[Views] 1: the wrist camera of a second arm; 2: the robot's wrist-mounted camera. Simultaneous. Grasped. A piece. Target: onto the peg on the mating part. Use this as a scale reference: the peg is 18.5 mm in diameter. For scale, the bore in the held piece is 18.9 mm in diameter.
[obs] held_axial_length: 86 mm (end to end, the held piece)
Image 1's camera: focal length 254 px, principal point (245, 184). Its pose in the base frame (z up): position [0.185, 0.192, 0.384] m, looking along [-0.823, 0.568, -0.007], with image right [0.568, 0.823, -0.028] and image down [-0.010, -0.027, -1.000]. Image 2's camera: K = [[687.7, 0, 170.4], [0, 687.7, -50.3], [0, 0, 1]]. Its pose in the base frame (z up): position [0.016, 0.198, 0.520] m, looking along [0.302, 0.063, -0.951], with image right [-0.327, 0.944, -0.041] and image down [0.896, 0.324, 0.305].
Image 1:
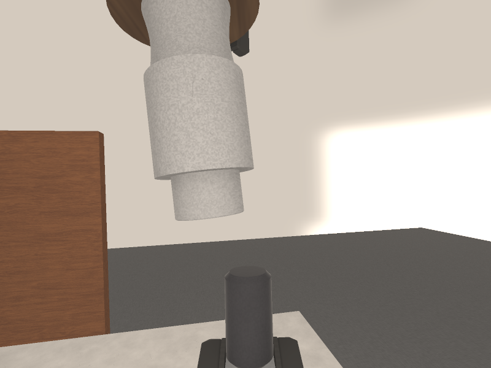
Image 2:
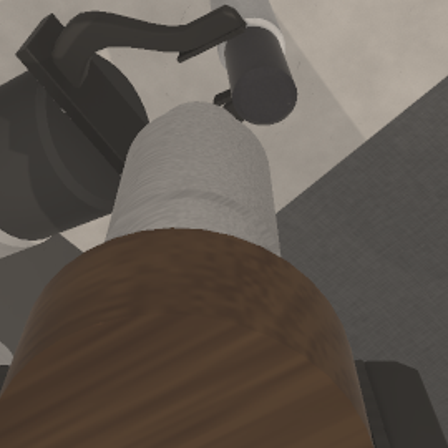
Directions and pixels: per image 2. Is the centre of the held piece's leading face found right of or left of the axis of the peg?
Left
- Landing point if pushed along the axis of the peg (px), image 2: (195, 98)
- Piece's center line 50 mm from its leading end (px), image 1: (193, 69)
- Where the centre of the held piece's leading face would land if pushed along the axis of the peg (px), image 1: (211, 285)
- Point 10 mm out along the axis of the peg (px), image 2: (270, 118)

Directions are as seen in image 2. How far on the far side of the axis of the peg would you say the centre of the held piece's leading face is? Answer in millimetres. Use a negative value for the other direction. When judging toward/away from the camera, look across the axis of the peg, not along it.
-4.2

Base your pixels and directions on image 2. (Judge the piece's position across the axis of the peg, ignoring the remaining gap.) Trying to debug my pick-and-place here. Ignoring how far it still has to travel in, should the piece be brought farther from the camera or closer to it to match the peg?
Farther
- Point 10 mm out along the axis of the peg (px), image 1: (247, 245)
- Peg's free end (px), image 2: (265, 100)
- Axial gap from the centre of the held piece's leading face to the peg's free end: 23.4 mm

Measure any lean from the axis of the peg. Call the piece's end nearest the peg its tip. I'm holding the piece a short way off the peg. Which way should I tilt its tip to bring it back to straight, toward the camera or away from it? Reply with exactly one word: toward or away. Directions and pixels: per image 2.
toward

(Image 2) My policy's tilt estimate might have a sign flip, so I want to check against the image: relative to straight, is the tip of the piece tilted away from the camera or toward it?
The tip is tilted away from the camera.
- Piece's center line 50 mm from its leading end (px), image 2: (190, 284)
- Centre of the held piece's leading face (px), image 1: (210, 215)
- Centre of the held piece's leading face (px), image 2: (198, 144)
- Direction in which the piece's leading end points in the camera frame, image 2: [0.07, -0.22, 0.97]
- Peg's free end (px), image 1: (247, 270)
